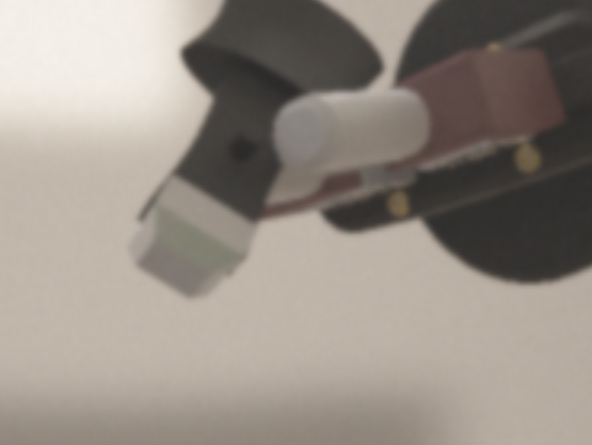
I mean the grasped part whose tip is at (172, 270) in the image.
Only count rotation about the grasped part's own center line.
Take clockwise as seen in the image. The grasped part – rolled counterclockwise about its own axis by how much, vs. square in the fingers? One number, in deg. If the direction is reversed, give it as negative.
19

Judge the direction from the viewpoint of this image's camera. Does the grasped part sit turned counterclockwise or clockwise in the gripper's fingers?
counterclockwise

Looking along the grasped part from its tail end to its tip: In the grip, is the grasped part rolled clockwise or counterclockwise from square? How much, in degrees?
clockwise, 19 deg

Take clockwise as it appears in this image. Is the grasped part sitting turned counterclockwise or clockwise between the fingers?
counterclockwise
